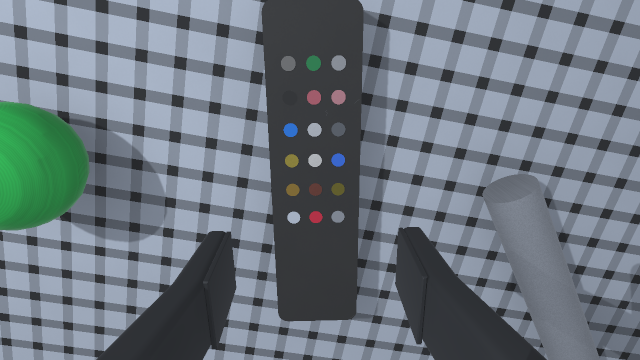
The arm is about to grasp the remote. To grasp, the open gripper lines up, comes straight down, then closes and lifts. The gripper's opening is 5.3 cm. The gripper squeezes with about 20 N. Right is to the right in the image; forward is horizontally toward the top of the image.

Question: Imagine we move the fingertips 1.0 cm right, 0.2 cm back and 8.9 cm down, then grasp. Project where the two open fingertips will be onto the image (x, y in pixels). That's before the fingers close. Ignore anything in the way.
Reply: [283, 178] and [380, 177]

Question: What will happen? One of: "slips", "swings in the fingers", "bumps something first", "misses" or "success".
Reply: bumps something first
